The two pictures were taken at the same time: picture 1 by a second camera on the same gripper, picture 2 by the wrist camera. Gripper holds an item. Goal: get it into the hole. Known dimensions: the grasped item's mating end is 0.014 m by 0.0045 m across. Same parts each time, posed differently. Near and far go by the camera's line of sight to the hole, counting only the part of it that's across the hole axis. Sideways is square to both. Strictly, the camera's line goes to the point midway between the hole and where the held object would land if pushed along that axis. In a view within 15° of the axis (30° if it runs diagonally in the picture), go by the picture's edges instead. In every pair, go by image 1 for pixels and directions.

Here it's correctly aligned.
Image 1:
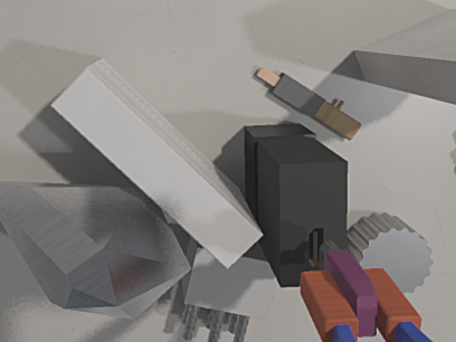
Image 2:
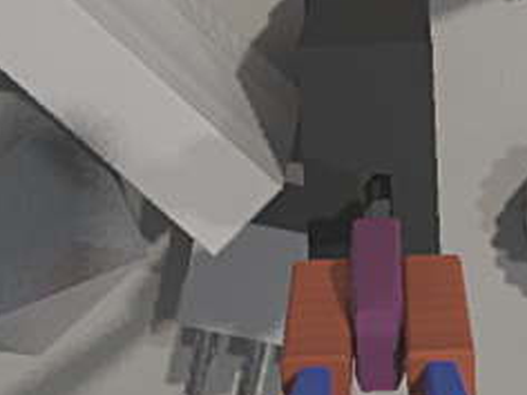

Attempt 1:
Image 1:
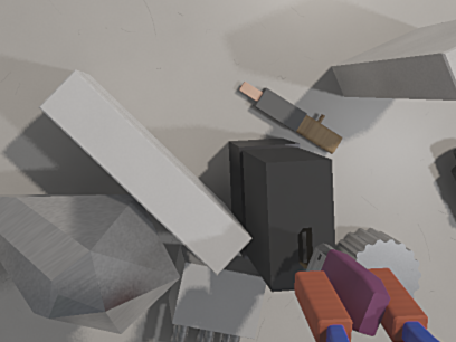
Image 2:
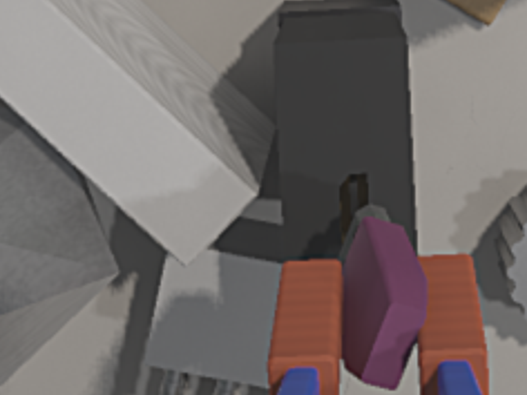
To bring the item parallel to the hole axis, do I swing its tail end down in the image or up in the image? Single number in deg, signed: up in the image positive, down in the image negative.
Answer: 6
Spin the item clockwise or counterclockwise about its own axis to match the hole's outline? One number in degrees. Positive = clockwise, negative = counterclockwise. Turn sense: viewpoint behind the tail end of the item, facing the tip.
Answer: -24

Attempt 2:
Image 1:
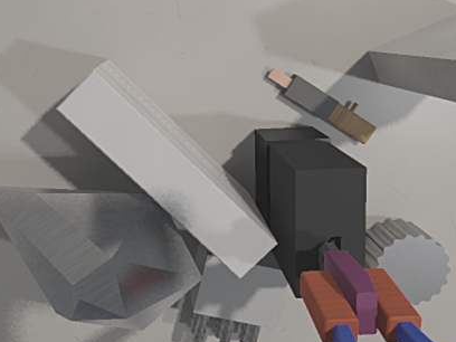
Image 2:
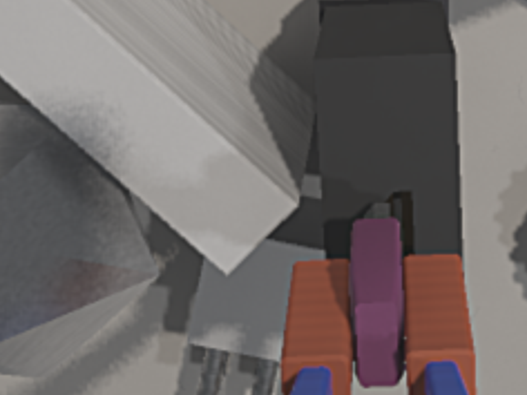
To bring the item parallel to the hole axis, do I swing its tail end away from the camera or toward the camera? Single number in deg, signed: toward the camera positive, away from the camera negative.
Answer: -2
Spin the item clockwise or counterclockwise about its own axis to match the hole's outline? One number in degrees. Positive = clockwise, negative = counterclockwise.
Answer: 0

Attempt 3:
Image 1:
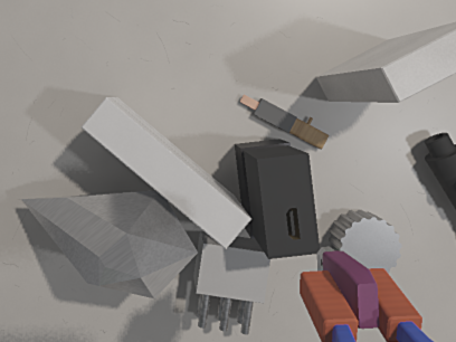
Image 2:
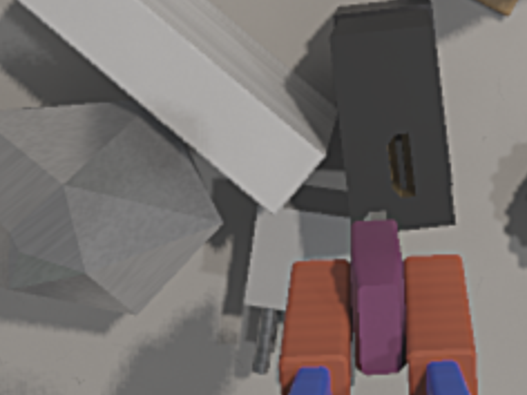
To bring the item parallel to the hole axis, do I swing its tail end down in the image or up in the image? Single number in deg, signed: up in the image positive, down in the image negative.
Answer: -1
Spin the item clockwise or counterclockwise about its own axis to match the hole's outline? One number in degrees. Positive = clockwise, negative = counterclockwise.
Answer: -4
